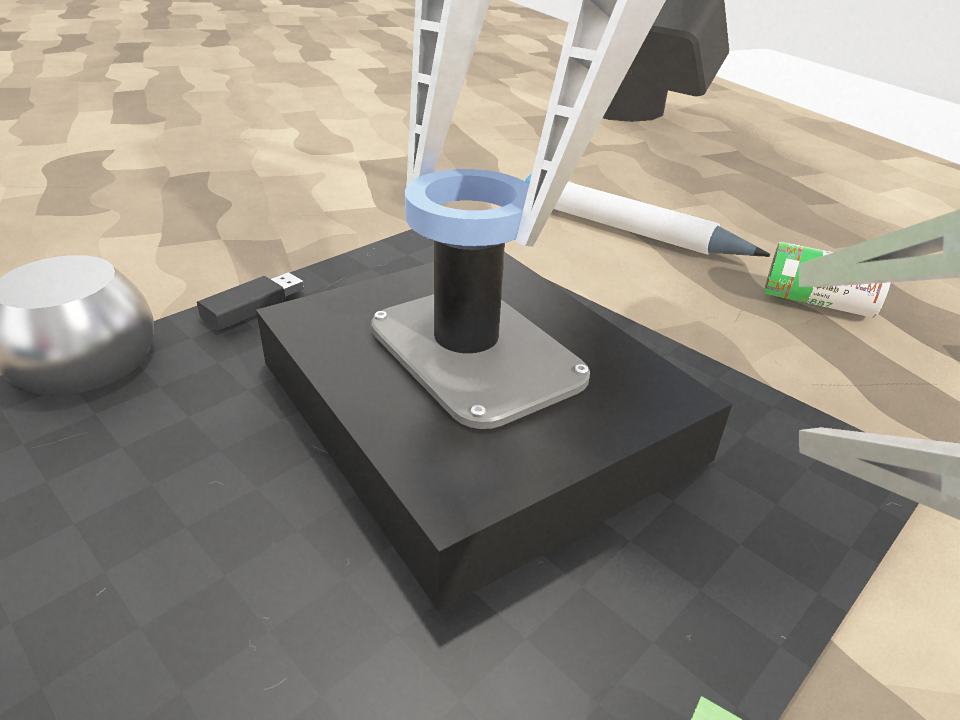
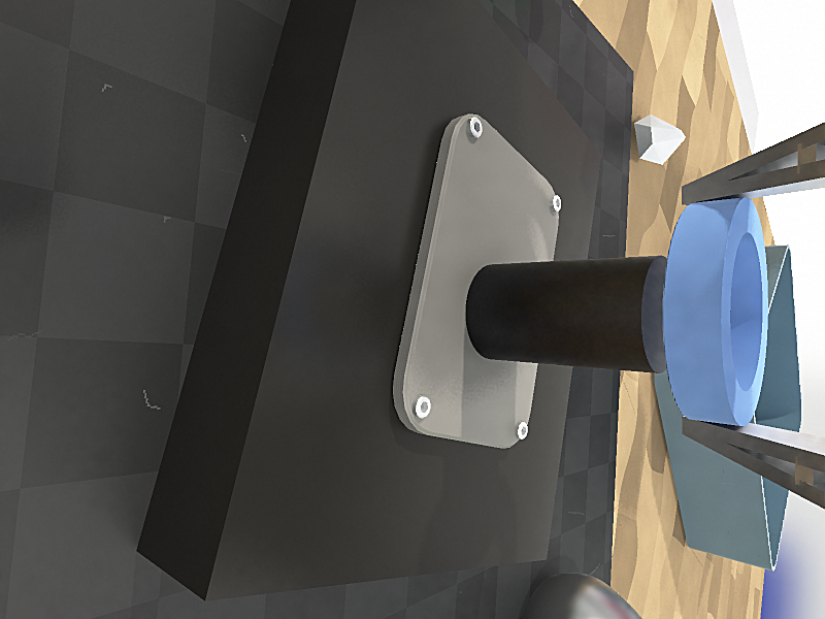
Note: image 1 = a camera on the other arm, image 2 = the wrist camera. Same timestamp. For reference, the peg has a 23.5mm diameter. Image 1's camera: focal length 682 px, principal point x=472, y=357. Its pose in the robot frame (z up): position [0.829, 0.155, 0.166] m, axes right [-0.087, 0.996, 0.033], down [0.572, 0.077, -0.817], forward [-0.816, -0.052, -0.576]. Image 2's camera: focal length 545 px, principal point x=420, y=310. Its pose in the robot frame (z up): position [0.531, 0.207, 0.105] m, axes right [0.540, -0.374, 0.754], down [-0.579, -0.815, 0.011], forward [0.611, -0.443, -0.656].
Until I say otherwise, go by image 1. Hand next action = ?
It's lined up and straight, so guide it straight on.
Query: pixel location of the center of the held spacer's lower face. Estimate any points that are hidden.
x=470, y=218
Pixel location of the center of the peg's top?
x=469, y=233
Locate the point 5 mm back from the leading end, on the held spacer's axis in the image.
x=470, y=203
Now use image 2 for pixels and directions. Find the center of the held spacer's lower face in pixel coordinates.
x=696, y=311
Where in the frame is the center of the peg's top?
x=661, y=314
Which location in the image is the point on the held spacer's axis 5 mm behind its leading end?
x=725, y=311
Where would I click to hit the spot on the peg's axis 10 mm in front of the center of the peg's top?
x=717, y=315
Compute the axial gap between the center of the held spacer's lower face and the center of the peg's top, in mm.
6.1 mm
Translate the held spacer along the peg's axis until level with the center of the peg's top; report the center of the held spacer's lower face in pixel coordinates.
x=663, y=311
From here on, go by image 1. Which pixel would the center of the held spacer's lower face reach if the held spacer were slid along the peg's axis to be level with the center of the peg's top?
x=469, y=235
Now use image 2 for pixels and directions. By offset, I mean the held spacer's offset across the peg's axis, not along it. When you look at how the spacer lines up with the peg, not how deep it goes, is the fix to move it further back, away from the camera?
No
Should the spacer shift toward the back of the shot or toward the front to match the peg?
Toward the front
